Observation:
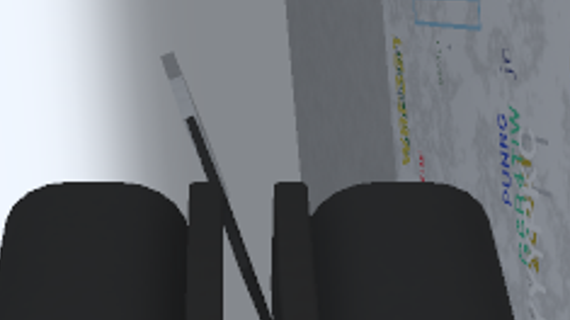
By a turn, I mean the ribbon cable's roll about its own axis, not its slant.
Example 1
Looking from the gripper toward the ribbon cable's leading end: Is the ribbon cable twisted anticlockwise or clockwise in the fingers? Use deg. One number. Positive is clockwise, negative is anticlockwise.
-18
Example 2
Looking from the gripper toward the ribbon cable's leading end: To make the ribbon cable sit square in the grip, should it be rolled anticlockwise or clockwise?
Clockwise
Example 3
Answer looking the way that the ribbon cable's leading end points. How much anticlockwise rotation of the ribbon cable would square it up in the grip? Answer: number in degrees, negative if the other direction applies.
-18
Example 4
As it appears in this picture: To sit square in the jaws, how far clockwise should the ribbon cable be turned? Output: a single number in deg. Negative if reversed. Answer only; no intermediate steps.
18
